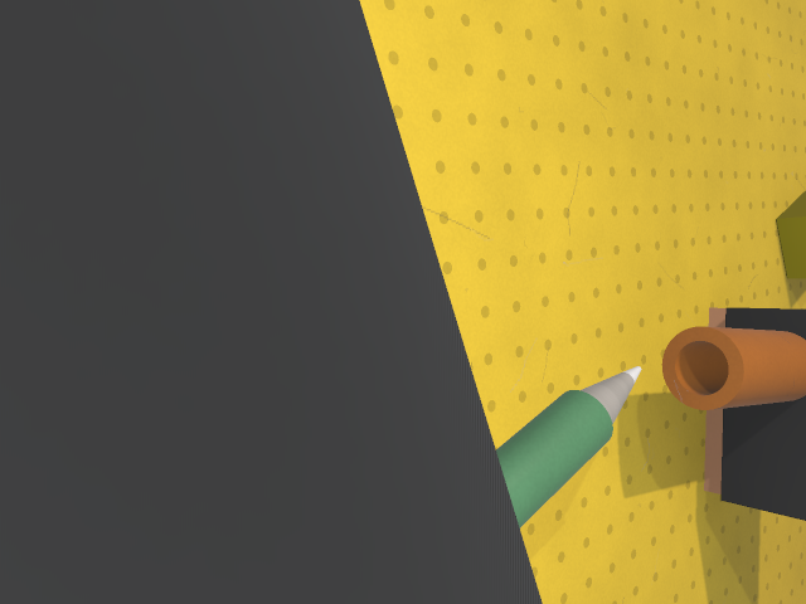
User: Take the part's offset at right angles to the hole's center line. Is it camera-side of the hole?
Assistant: No.

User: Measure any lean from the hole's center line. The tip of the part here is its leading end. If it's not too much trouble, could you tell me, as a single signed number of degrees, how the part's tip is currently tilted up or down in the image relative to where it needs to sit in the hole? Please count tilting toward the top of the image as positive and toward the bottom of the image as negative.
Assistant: +26°

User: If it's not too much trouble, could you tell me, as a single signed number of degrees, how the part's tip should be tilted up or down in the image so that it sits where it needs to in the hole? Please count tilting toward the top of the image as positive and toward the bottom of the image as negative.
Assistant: -26°
